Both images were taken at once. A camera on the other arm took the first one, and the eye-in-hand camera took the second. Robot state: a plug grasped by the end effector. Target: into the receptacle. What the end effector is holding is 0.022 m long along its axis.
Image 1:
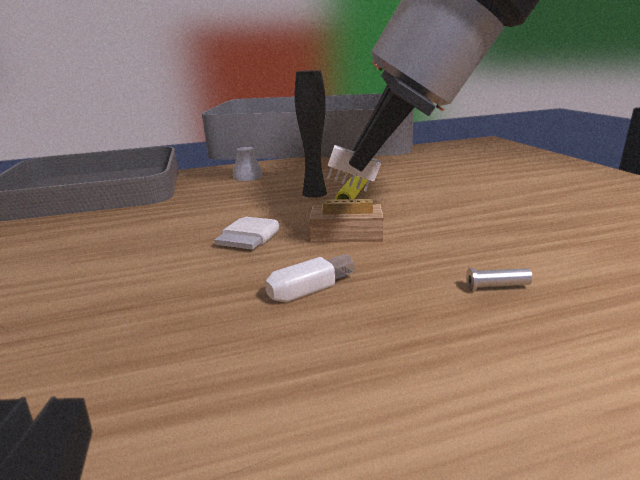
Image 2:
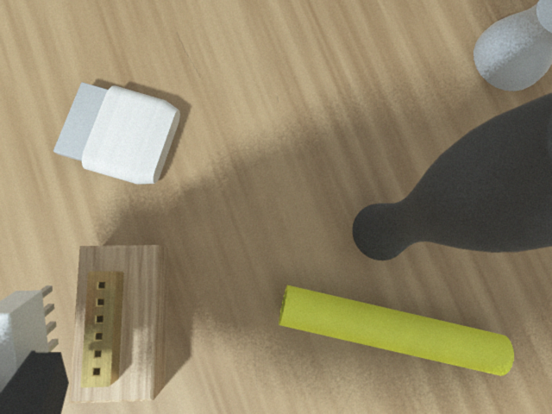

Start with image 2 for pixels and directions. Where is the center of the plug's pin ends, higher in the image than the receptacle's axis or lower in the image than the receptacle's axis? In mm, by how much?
Higher, 2.3 mm

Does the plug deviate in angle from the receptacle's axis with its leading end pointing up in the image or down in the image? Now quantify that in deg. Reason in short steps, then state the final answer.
Leading end at (54, 332)
20 mm back along its center line: (8, 377)
If it were straight, that would be at (10, 344)
The difference has a component of 30.9 px down in the image
At about 4.63 px/mm, that's 30.9 / 4.63 = 6.7 mm
Its tail end leans asin(6.7 / 20) = 20° that way, so its leading end points up in the image
So: Up, 20°

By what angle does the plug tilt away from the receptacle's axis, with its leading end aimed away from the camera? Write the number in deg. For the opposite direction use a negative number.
-7

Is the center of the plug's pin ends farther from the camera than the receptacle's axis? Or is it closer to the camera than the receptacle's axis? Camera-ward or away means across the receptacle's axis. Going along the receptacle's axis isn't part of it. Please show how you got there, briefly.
Image 2: leading end at (54, 332), receptacle at (98, 327)
Image 1: leading end at (346, 184), receptacle at (347, 201)
Let g be the gap along the axis, d the offset away from image 2's camera, and s the offset downward in image 2
s ≈ -2.3 mm
In image 2 it looks 10.7 mm out along the axis: 0.36 g + 0.93 d + 0.02 s = 10.7
In image 1 it looks 10.8 mm out along the axis: 0.95 g - 0.32 d + 0.08 s = 10.8
Solving: g = 13.7 mm, d = 6.3 mm
So: Farther
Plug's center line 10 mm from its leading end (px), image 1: (351, 170)
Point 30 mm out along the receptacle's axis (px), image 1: (346, 157)
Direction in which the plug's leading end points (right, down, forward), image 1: [-0.31, 0.85, 0.43]
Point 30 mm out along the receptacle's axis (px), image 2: (49, 343)
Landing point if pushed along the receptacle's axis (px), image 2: (76, 326)
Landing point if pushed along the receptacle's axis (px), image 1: (346, 204)

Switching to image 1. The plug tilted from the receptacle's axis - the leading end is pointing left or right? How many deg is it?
Left, 21°

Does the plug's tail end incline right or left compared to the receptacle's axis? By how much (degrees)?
Right, 21°
